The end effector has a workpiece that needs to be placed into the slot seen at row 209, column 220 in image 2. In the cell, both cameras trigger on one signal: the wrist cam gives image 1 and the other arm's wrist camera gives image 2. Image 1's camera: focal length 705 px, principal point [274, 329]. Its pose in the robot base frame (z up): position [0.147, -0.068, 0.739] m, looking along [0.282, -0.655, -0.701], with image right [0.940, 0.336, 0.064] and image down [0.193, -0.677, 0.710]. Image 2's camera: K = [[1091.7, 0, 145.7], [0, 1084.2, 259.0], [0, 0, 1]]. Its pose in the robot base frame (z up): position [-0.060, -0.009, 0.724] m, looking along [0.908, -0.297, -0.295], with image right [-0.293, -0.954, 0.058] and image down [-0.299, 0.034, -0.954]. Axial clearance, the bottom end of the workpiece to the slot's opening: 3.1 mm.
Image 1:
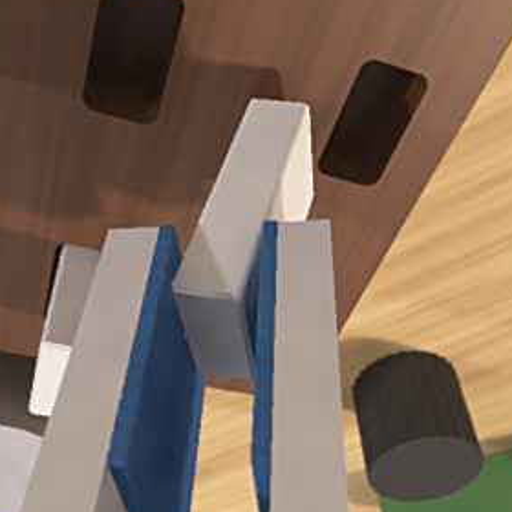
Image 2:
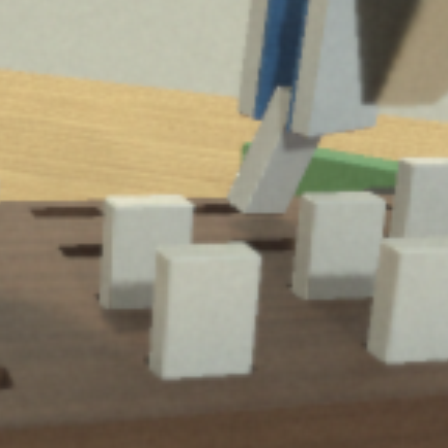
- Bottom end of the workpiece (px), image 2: [254, 207]
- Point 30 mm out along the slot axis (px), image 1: [419, 283]
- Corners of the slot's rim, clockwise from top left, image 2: [181, 205], [244, 203], [259, 213], [194, 214]

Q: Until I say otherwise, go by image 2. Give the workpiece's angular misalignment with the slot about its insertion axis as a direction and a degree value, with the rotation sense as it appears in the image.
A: anticlockwise 24 deg
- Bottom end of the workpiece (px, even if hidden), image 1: [284, 148]
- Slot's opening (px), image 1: [370, 127]

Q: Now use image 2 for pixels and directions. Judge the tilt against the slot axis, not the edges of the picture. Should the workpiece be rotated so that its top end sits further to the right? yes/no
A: no

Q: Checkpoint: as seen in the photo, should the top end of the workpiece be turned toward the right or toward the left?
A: left
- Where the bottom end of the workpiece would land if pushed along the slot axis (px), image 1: [282, 135]
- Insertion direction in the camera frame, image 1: [-0.06, -0.71, 0.70]
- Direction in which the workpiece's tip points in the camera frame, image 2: [-0.36, 0.83, 0.42]
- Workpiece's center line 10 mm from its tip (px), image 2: [272, 170]

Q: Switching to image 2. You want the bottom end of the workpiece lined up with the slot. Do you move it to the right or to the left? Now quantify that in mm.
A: 8.2 mm left
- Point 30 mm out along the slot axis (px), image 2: [230, 86]
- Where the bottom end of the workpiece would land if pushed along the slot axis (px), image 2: [253, 220]
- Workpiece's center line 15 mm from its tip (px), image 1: [252, 235]

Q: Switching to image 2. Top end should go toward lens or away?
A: away

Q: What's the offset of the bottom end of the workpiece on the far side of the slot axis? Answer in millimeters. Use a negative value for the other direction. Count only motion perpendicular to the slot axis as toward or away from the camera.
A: -7.8
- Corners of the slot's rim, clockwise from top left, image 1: [365, 55], [433, 78], [374, 188], [313, 171]

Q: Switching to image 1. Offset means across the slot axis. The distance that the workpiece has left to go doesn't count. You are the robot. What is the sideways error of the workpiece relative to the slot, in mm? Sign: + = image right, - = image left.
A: -11.1 mm
